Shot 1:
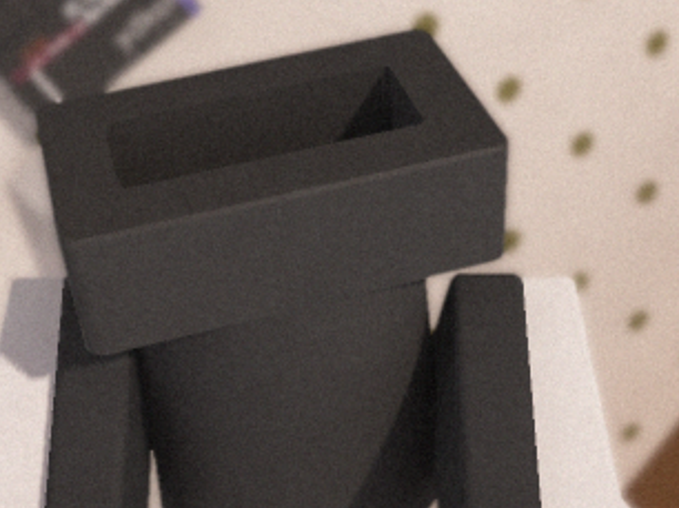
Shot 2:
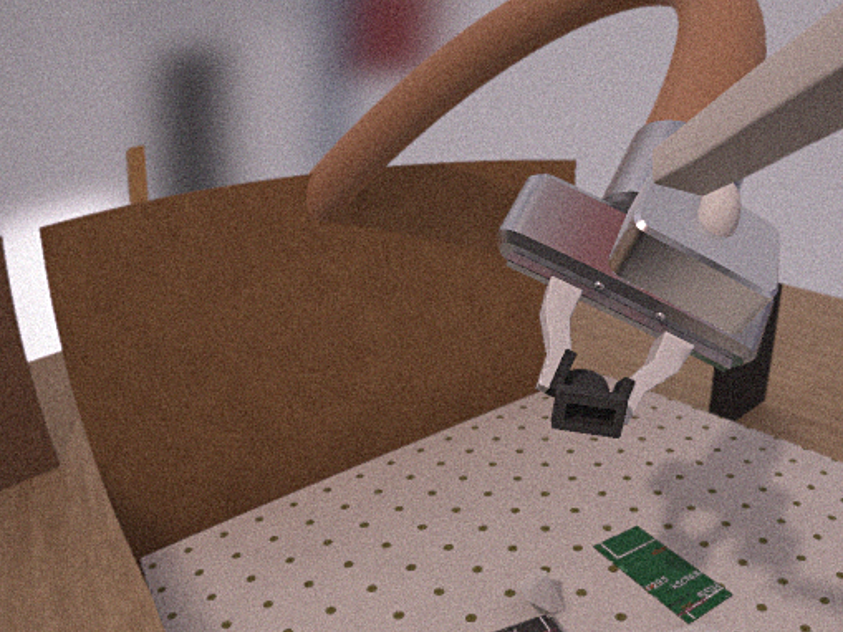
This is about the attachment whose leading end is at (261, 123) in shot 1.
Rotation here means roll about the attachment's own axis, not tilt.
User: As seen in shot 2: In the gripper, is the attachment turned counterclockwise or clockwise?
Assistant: counterclockwise
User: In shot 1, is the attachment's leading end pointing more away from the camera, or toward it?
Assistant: toward
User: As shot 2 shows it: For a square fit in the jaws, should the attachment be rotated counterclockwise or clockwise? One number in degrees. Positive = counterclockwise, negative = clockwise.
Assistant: -15
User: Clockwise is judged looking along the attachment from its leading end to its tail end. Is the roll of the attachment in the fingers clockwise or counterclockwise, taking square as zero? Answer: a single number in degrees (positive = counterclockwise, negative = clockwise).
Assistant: 15
